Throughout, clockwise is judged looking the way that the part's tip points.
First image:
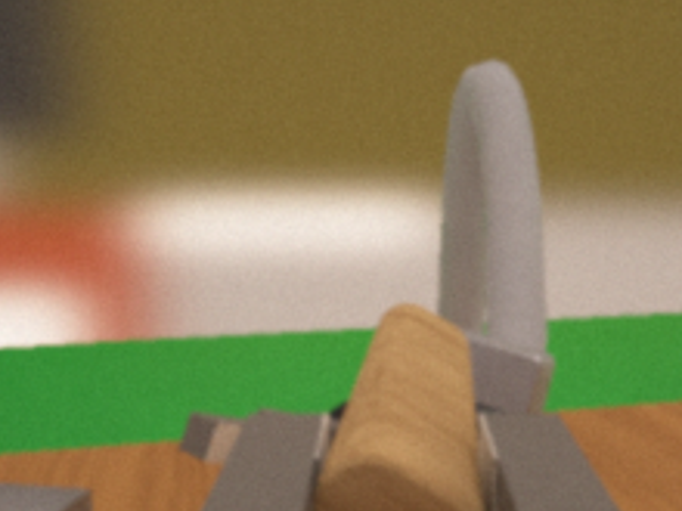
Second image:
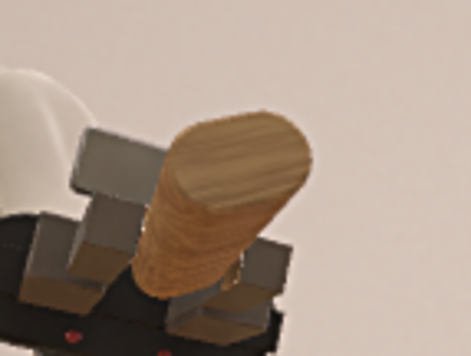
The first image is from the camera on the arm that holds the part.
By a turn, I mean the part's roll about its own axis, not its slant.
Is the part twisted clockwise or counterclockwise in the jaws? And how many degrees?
clockwise, 31°
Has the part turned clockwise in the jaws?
yes
